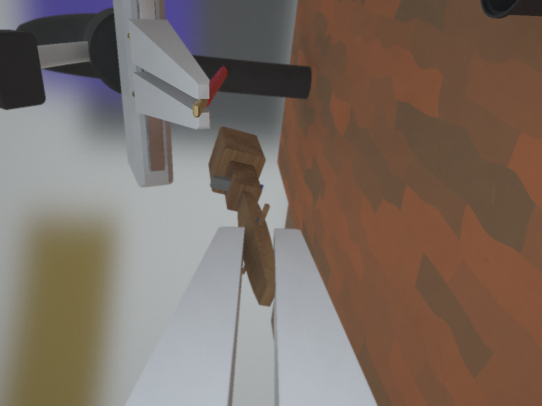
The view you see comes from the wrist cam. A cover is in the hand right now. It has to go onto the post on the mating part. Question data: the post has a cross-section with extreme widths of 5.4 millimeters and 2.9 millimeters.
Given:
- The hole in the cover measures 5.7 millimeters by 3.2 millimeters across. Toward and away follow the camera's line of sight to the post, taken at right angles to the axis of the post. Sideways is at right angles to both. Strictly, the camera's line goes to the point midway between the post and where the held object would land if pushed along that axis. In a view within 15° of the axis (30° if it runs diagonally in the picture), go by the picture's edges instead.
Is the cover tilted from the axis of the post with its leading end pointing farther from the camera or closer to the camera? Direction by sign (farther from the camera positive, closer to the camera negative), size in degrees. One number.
-3

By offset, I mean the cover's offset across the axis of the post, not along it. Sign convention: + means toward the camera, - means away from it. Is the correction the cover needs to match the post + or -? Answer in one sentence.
The correction is +.

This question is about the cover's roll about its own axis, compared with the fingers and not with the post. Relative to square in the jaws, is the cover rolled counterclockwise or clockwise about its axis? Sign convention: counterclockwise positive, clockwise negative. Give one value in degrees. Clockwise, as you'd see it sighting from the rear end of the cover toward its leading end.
-18

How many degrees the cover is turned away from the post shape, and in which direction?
17° clockwise
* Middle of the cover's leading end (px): [232, 150]
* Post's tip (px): [196, 111]
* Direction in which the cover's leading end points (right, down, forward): [-0.17, -0.52, 0.84]
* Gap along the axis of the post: 3.5 mm
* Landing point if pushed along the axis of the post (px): [233, 148]
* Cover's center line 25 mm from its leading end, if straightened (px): [226, 173]
